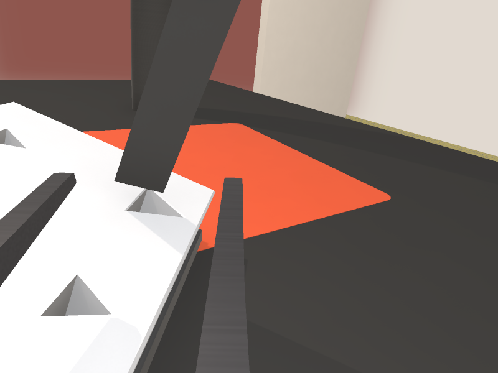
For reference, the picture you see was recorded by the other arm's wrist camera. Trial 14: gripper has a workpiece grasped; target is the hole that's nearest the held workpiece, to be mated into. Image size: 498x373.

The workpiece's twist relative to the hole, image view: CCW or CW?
CW
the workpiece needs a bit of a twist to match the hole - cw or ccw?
ccw
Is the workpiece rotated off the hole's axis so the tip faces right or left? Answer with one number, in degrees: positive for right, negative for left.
-1
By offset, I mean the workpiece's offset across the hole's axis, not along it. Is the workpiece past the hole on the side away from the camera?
Yes
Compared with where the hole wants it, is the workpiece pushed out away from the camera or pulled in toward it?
Pushed out
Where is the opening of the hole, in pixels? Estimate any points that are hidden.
(153, 203)
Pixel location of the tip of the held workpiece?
(139, 180)
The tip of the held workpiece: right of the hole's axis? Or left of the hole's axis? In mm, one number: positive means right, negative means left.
-10.6
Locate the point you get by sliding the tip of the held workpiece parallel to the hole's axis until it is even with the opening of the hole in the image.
(134, 195)
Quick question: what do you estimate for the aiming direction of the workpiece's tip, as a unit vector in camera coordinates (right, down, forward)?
[-0.42, 0.80, 0.43]
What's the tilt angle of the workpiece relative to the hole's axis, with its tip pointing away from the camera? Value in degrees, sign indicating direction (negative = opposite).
2
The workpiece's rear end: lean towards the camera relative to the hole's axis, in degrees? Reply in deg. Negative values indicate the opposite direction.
2
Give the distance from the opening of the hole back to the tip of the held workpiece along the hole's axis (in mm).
9.4 mm
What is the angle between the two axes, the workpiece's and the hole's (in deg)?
3°
